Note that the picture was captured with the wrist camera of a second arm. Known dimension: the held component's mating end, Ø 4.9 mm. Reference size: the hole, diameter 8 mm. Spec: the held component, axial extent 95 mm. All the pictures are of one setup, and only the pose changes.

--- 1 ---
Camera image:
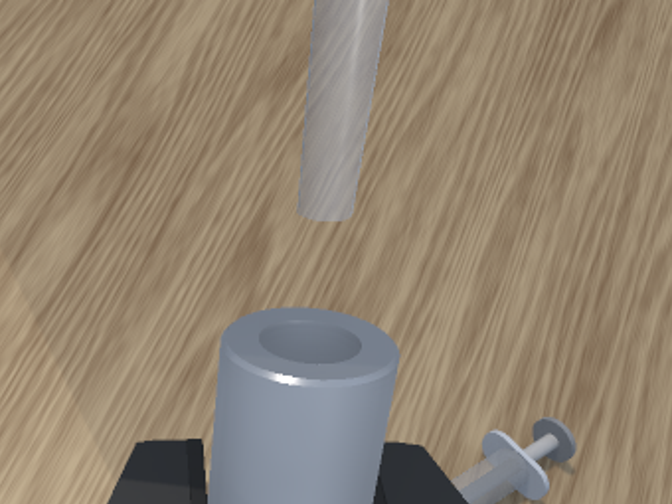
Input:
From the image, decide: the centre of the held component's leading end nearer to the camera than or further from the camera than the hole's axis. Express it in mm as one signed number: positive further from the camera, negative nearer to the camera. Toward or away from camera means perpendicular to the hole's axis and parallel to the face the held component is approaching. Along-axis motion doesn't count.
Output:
0
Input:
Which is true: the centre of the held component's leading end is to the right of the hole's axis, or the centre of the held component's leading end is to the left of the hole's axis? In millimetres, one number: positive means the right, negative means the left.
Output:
0
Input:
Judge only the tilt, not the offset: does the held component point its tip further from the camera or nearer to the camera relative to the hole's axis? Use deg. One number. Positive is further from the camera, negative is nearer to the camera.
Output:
-0.5
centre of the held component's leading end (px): [324, 212]
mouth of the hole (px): [309, 341]
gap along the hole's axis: 10 mm

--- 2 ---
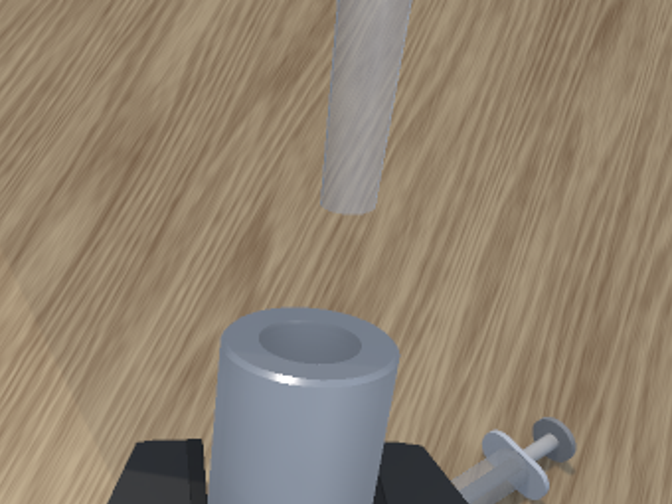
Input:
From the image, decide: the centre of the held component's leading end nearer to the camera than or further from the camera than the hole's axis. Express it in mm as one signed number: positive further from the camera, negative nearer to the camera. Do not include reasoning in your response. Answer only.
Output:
1
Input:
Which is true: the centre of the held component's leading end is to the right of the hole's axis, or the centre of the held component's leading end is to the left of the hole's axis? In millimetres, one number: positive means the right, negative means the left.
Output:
1
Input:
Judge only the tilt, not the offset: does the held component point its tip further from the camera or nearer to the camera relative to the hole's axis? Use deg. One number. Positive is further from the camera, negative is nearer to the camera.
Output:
2.7
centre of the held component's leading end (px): [347, 204]
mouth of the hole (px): [309, 341]
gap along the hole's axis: 11 mm

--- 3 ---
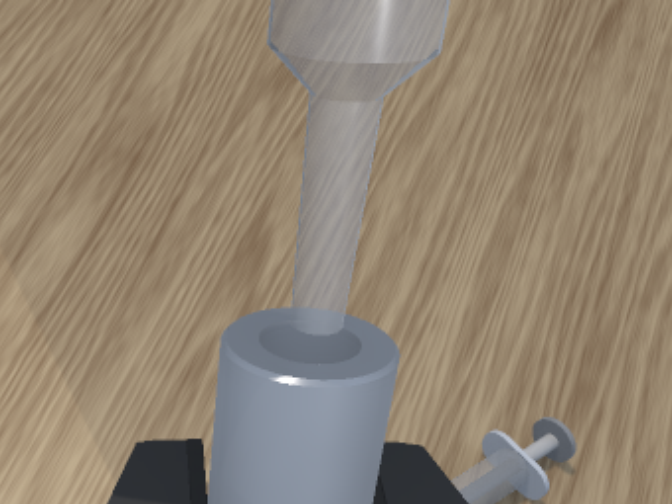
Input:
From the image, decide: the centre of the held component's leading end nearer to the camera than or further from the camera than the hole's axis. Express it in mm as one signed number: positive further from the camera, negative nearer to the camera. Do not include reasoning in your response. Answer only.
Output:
-1
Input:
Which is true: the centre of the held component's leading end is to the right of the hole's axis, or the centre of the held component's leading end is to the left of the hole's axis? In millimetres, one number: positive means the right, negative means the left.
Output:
0
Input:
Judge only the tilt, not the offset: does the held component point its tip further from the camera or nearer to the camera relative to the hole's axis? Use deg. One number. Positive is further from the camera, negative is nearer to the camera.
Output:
0.0
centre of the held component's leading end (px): [316, 324]
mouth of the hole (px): [309, 341]
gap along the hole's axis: 2 mm

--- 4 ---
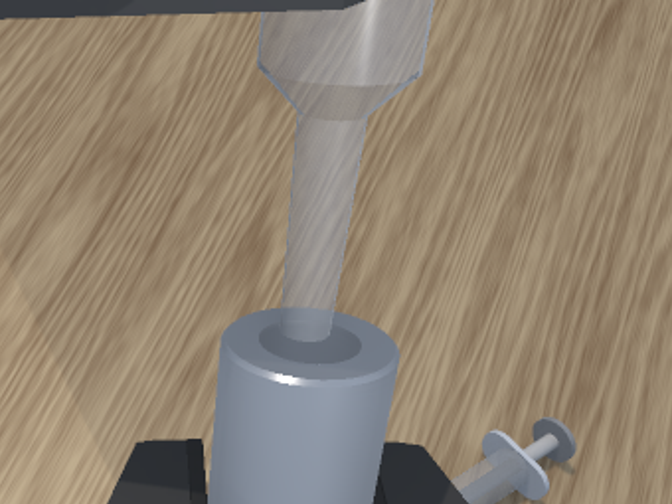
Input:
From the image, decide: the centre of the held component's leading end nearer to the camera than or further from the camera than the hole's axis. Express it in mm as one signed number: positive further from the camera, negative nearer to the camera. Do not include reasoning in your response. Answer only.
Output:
1
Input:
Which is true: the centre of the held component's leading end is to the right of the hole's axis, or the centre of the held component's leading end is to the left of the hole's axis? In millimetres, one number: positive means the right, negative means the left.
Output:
0
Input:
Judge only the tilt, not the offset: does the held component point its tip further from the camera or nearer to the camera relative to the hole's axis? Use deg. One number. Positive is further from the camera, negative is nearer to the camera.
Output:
0.0
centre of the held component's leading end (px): [304, 331]
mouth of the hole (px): [309, 341]
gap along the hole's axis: 0 mm

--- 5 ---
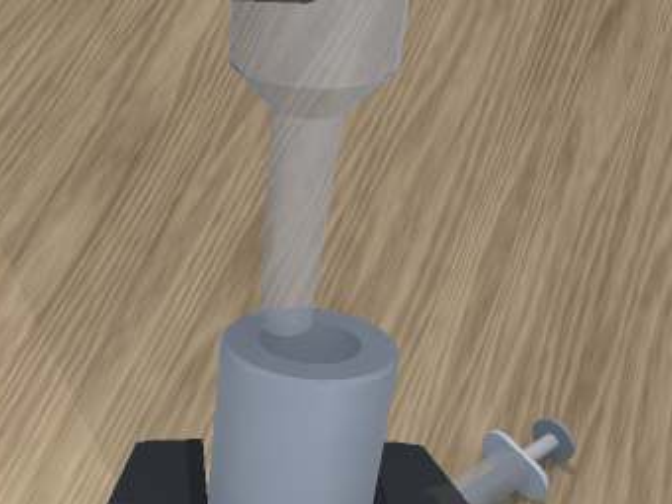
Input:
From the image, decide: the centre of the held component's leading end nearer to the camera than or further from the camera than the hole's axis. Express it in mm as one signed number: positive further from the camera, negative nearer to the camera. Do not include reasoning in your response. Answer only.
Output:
1
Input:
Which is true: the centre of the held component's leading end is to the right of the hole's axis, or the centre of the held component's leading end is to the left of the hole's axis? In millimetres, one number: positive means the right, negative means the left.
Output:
-2
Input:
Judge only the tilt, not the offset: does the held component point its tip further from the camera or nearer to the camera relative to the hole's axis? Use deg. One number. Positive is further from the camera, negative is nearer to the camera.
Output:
5.4
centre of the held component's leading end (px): [284, 323]
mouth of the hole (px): [309, 341]
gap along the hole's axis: 1 mm

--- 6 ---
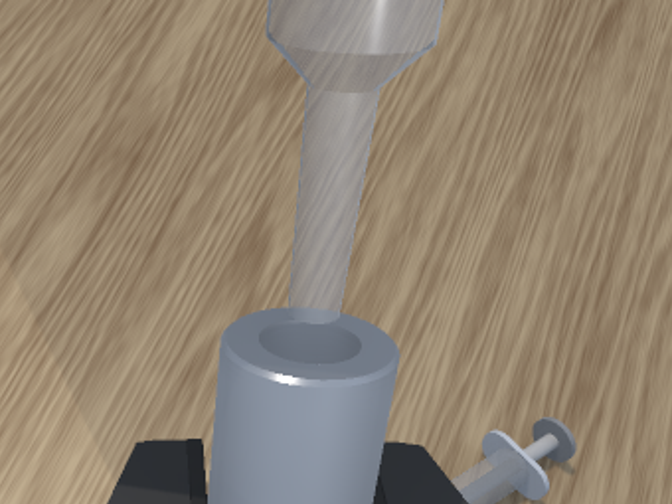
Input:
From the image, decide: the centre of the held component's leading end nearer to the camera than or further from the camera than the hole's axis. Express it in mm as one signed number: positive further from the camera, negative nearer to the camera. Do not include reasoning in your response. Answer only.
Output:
0
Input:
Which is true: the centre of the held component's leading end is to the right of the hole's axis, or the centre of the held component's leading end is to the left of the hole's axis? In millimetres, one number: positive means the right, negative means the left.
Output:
0
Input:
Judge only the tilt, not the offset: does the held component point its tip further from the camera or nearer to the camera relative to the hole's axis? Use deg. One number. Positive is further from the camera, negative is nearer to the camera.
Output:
0.0
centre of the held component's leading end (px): [313, 313]
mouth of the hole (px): [309, 341]
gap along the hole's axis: 2 mm
